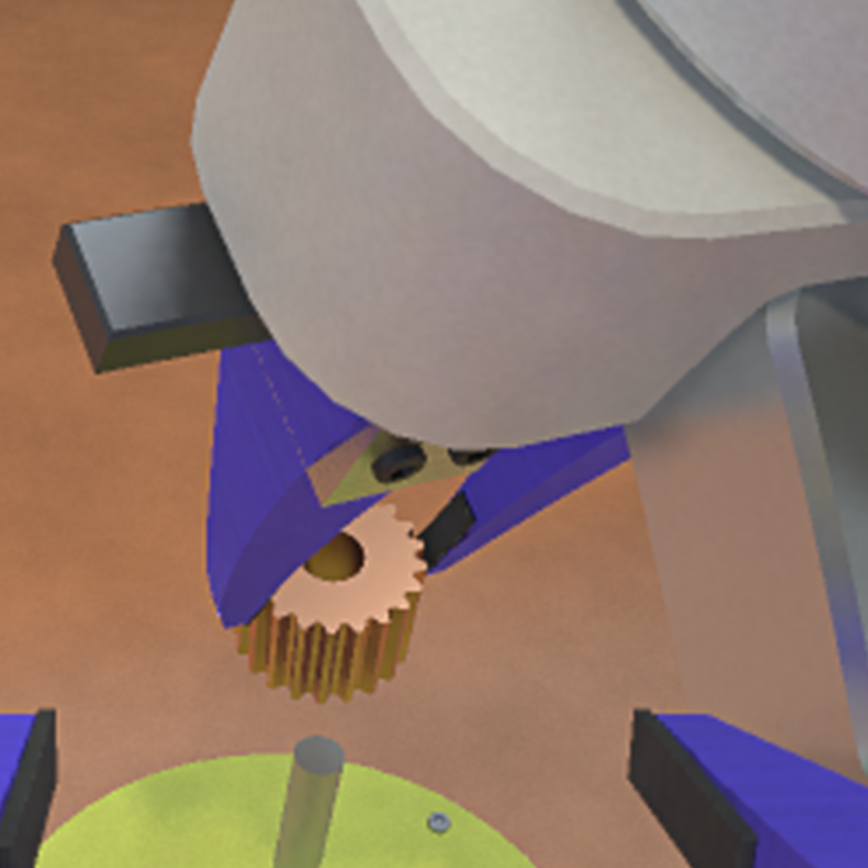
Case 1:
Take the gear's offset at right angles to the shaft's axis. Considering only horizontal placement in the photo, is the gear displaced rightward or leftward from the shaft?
It's displaced leftward.

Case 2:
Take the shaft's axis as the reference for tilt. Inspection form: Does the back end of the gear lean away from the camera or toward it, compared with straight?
The back end leans 11° toward the camera.

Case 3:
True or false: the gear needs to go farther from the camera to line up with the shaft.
False

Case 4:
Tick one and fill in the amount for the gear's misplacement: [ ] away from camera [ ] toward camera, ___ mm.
Away from camera, 3.9 mm
